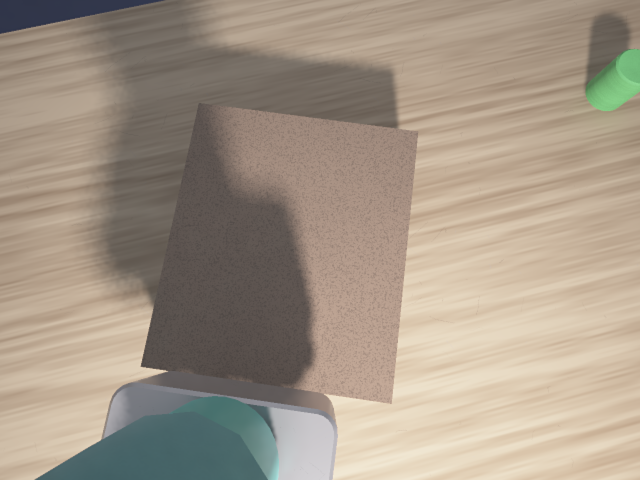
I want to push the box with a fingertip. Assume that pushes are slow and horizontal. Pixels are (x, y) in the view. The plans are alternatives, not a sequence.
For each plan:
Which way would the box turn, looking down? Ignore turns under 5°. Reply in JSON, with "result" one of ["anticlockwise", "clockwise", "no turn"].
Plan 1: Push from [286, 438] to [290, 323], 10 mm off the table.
{"result": "no turn"}
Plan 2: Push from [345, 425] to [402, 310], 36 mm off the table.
{"result": "anticlockwise"}
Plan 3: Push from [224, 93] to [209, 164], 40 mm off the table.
{"result": "anticlockwise"}
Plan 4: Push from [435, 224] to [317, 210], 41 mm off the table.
{"result": "anticlockwise"}
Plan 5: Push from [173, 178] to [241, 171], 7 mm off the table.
{"result": "clockwise"}
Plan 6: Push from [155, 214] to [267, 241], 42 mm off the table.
{"result": "no turn"}
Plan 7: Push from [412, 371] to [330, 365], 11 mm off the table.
{"result": "clockwise"}
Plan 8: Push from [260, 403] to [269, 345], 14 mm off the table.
{"result": "no turn"}
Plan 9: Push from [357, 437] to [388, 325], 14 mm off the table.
{"result": "anticlockwise"}
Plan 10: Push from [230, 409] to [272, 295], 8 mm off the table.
{"result": "no turn"}
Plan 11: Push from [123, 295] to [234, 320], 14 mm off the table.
{"result": "anticlockwise"}
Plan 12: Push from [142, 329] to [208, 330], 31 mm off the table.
{"result": "anticlockwise"}
